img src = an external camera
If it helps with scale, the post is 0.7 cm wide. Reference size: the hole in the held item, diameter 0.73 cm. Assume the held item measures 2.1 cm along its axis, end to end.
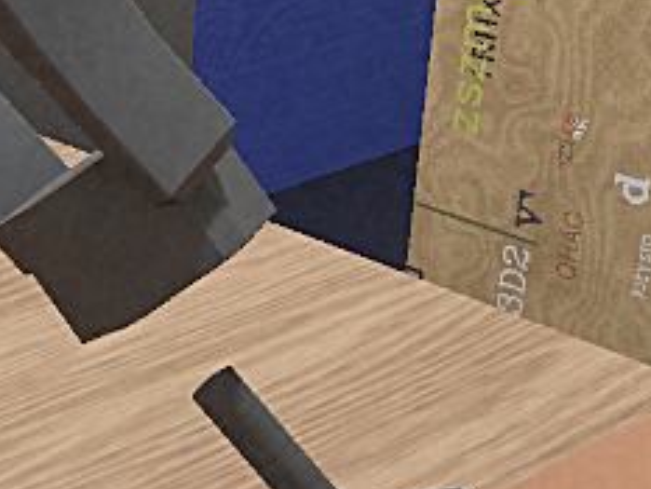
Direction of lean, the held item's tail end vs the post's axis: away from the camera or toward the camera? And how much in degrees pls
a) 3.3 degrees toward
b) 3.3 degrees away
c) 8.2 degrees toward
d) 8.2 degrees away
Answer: b

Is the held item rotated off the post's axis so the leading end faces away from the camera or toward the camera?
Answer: toward

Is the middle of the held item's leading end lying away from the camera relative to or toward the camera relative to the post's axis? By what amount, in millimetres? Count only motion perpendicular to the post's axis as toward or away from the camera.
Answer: away, 7 mm

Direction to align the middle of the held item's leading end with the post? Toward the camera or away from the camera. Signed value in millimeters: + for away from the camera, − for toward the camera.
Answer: -7

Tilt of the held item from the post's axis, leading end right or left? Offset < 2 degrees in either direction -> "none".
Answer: left

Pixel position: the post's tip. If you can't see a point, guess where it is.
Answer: (212, 382)

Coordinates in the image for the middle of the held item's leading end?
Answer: (178, 277)

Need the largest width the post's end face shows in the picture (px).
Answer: 51 px

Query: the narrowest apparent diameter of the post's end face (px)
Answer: 12 px

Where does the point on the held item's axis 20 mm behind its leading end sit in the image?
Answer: (96, 162)

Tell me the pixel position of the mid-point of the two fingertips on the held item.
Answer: (132, 212)

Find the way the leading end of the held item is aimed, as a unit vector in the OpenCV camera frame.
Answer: [0.58, 0.81, 0.04]

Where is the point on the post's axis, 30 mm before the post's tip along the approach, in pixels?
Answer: (71, 220)

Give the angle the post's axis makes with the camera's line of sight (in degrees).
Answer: 76.0 degrees

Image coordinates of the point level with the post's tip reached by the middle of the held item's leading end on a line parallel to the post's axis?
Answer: (237, 346)
